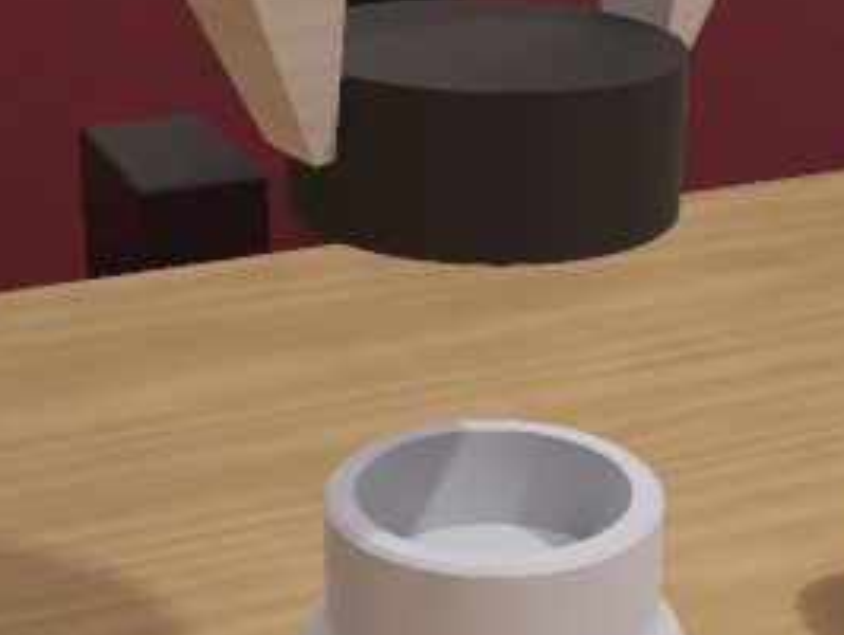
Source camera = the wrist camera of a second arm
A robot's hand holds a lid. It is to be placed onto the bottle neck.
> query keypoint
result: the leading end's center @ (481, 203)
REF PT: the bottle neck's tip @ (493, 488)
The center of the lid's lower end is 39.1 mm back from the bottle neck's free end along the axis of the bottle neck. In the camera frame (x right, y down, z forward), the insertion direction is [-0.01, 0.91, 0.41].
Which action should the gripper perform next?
Tilt the lid's tail end 3° closer to the camera, pivoting on its leading end. Shift the lid 1.8 mm right and 1.3 mm farther from the camera. Then push it straight on.
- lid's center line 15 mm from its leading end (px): (485, 82)
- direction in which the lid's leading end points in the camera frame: [-0.04, 0.93, 0.36]
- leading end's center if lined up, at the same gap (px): (496, 200)
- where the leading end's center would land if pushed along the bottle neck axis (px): (479, 493)
